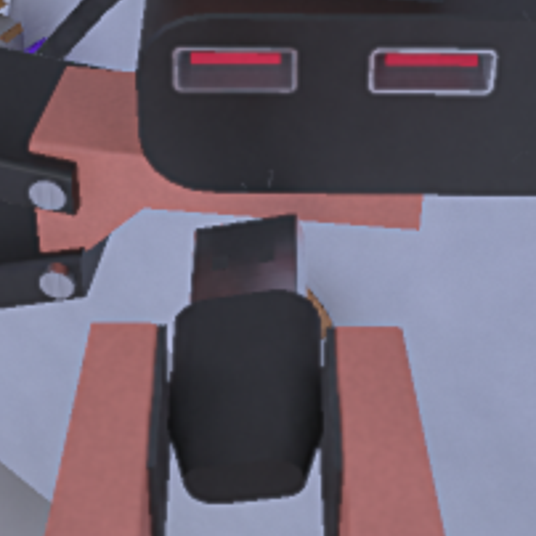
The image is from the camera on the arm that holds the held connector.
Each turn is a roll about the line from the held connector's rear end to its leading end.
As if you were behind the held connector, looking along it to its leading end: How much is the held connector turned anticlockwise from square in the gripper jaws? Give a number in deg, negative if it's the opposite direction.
15.8
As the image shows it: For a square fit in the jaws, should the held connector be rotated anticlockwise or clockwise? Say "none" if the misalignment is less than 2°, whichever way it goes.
clockwise
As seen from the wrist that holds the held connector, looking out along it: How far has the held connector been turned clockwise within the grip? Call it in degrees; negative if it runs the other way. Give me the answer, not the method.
-15.8
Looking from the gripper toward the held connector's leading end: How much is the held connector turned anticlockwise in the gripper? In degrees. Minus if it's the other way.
15.8
